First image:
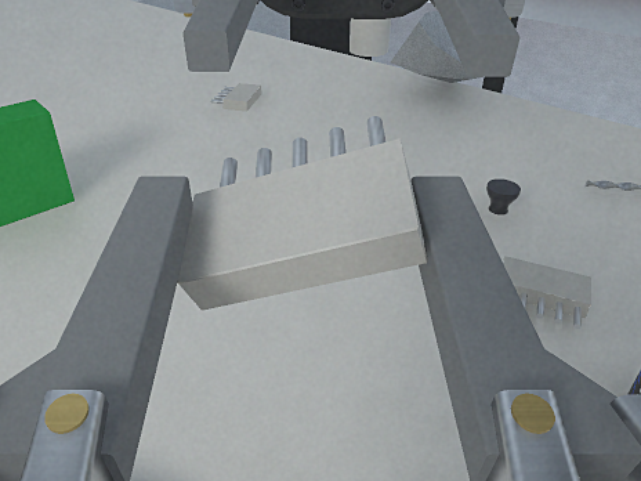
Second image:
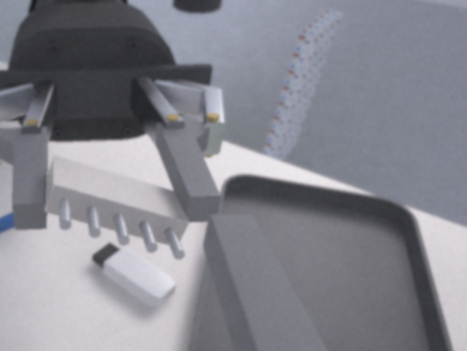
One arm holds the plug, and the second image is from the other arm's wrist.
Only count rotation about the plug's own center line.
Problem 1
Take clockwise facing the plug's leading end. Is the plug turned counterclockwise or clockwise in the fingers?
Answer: clockwise
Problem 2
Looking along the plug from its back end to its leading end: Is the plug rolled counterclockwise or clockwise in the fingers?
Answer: counterclockwise
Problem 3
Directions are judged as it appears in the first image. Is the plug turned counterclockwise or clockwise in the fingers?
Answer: counterclockwise
